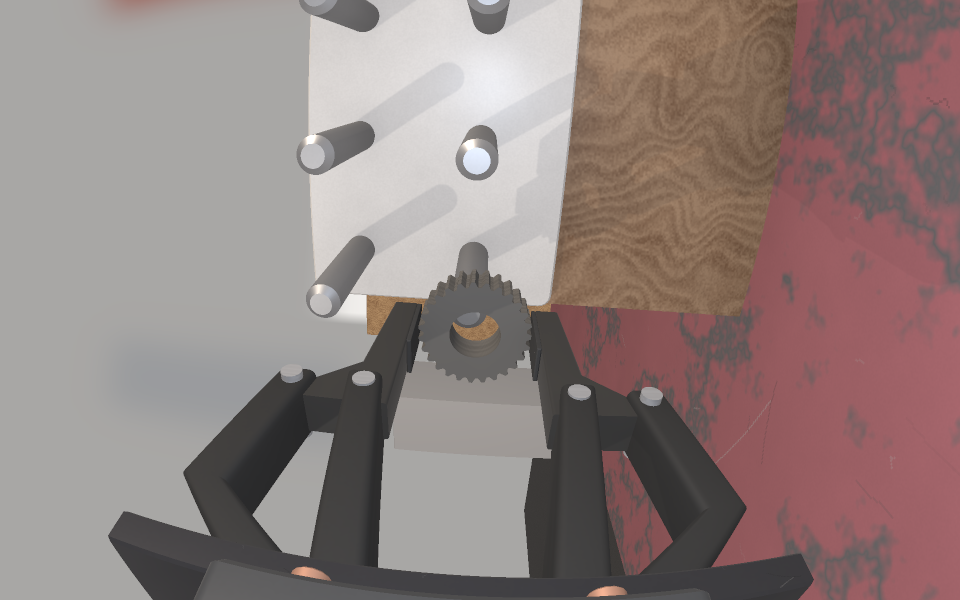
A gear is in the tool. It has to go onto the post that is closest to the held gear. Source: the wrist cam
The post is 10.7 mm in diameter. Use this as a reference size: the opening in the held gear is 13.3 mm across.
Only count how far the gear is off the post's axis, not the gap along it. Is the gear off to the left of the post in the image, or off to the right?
It's off to the right.

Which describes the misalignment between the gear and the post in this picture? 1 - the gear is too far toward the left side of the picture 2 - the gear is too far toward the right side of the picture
2

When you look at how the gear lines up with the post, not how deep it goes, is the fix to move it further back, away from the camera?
No
